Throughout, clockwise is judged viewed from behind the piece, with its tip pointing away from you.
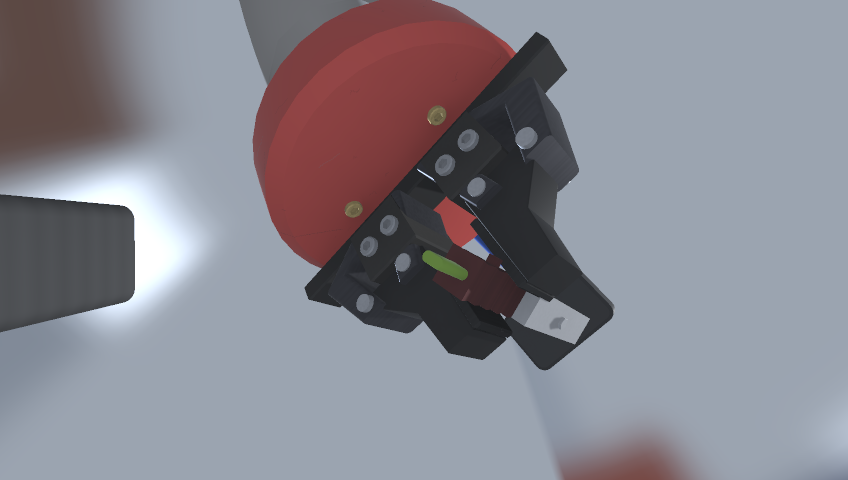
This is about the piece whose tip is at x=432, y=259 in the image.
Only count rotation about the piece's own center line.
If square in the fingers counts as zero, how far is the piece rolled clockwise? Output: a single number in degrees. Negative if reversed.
19.5
